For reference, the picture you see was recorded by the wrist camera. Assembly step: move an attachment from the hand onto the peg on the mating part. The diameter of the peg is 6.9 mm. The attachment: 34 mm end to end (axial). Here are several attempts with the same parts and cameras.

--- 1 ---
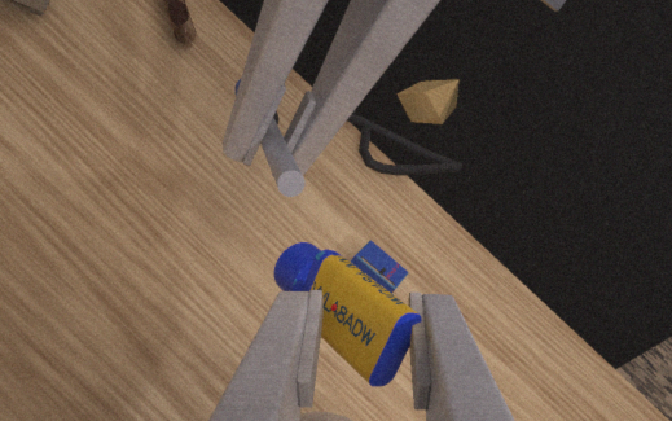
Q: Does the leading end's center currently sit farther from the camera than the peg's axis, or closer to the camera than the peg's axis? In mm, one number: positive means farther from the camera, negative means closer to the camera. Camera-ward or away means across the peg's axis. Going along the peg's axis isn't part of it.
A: 6.4
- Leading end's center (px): [297, 266]
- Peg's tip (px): [291, 183]
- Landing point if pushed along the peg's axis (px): [278, 214]

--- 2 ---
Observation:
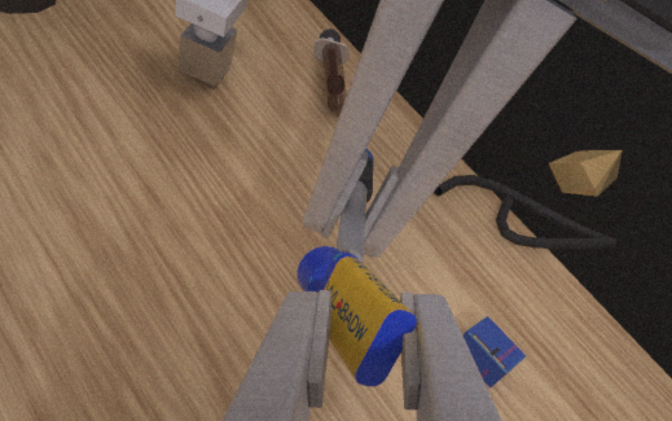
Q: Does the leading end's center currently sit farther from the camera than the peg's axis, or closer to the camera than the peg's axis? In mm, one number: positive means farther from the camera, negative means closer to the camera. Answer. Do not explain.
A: 1.0
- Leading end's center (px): [322, 271]
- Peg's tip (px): [348, 263]
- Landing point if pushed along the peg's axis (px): [323, 263]

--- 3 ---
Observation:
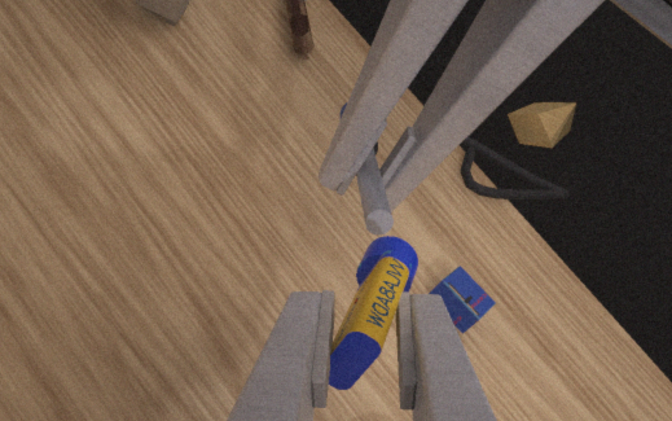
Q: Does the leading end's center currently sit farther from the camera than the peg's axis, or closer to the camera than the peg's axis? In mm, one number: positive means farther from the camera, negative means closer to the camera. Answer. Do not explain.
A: 0.9
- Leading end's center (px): [391, 259]
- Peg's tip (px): [379, 222]
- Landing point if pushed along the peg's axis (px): [383, 225]

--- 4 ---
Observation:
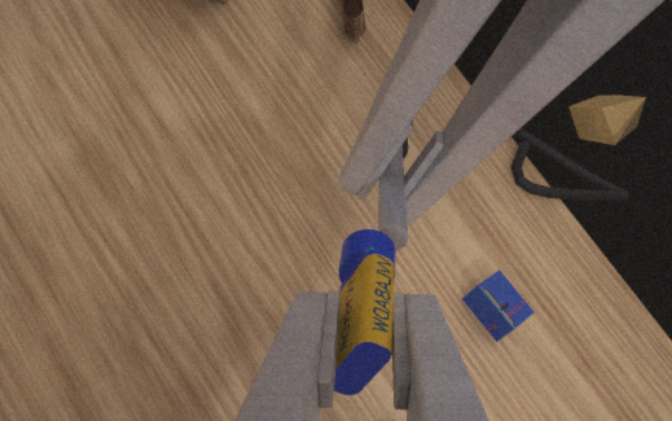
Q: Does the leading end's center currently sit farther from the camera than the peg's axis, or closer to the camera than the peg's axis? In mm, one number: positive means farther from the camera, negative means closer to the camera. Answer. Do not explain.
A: 0.7
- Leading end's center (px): [368, 250]
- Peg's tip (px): [393, 238]
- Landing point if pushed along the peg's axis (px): [369, 240]

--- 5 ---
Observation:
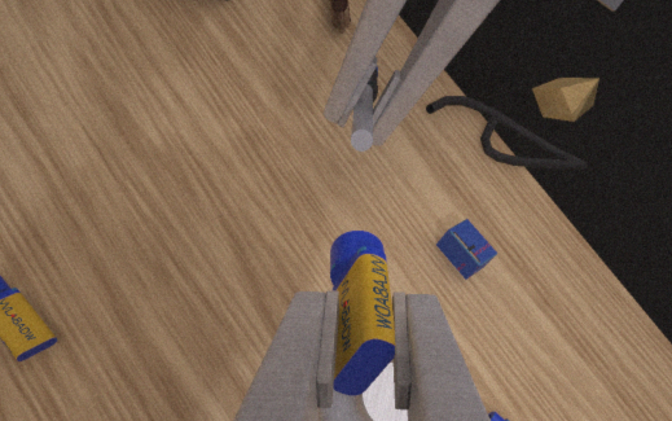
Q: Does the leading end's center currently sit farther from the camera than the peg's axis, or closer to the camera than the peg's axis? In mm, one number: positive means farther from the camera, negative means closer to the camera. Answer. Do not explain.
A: 1.5
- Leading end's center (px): [357, 252]
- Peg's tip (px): [361, 140]
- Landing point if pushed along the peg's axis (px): [362, 145]

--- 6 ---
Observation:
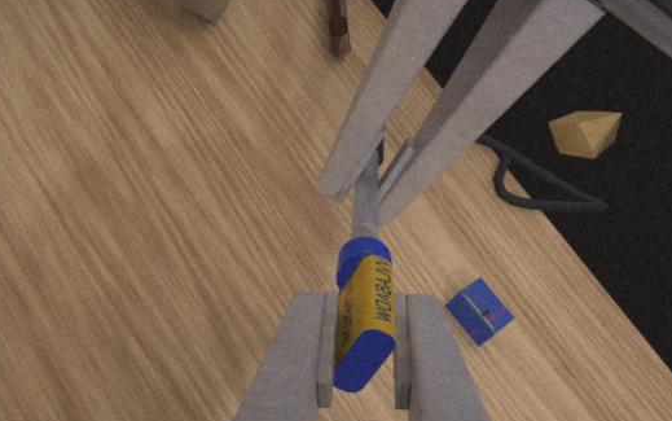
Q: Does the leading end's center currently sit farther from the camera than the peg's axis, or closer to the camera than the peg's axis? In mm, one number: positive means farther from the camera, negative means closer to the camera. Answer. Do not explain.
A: 0.0
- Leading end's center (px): [364, 259]
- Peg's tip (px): [365, 235]
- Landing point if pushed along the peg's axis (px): [365, 235]

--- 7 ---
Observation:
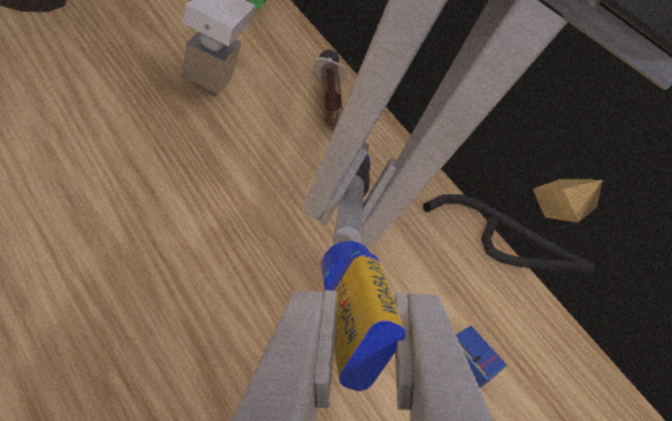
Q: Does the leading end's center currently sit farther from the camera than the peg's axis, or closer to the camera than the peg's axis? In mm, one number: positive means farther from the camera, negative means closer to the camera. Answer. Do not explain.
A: 1.4
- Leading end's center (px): [347, 264]
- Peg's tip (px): [347, 240]
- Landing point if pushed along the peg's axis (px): [349, 246]

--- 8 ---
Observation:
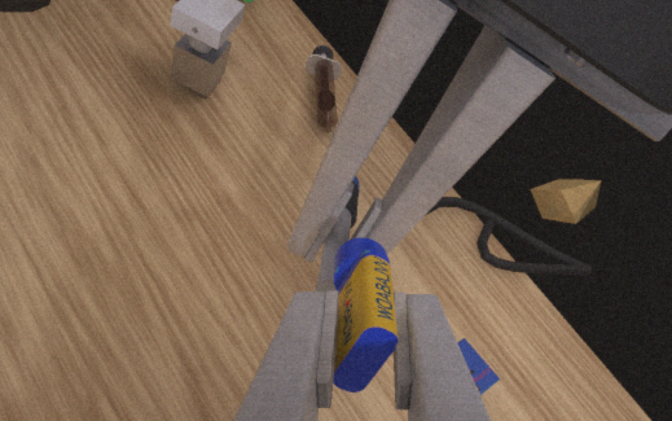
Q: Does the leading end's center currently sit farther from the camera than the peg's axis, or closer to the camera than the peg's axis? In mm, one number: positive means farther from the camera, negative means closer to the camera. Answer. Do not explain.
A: -9.9
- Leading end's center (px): [361, 260]
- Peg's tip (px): [329, 292]
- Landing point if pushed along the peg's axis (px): [361, 256]
